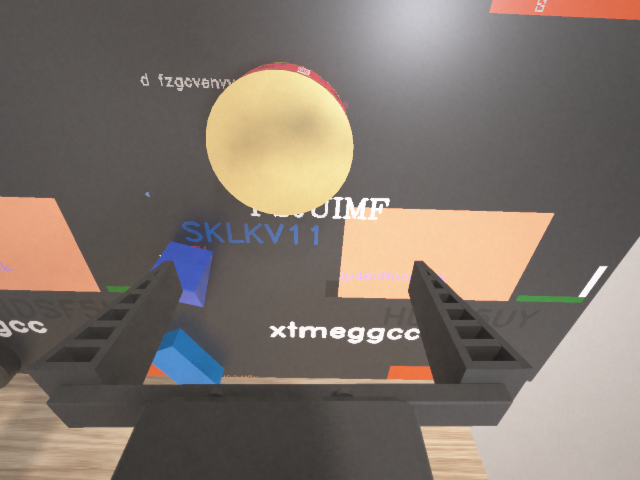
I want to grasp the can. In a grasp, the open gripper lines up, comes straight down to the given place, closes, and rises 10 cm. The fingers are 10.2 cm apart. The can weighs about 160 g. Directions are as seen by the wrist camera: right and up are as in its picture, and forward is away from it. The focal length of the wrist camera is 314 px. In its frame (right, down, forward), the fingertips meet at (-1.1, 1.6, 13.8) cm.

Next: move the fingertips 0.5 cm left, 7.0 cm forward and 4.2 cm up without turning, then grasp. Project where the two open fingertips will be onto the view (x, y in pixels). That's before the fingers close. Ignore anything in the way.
(218, 200) and (372, 200)

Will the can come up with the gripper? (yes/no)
no

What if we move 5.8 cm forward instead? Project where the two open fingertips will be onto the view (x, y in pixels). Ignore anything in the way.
(220, 265) and (384, 265)

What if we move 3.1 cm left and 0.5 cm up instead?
(108, 264) and (341, 264)

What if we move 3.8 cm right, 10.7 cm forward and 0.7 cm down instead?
(289, 269) and (420, 269)

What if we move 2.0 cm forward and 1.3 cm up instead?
(197, 244) and (400, 245)
